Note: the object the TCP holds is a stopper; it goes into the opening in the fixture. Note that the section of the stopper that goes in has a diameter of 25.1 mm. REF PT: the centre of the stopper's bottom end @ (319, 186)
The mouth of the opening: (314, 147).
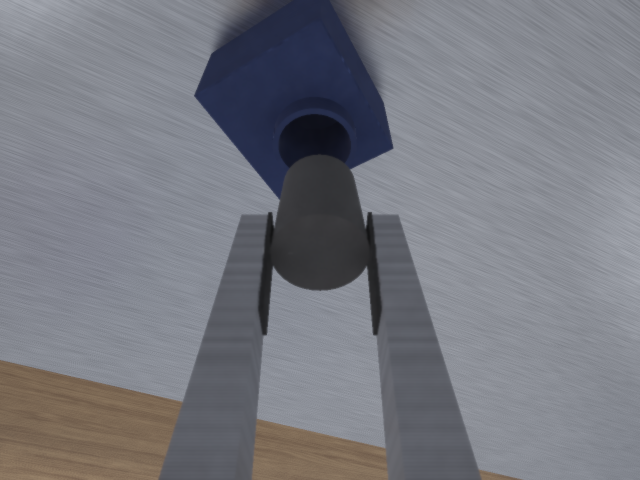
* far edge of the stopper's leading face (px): (319, 216)
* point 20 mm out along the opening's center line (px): (314, 181)
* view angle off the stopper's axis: 32°
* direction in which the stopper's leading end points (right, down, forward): [-0.01, -0.62, 0.78]
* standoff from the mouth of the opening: 20.1 mm
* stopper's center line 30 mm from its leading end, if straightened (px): (319, 252)
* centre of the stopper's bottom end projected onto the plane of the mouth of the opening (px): (319, 152)

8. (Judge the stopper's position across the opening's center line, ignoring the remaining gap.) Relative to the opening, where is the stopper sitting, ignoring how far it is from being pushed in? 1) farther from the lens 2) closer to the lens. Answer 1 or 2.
1

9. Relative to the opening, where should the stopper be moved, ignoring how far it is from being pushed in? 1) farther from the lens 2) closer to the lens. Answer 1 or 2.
2

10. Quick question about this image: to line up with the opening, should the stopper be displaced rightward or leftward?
It should be displaced leftward.

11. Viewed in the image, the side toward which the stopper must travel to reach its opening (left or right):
Left

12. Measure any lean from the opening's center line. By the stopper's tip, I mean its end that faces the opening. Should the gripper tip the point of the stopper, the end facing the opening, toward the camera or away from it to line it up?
Toward the camera

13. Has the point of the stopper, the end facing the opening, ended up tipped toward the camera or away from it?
Away from it
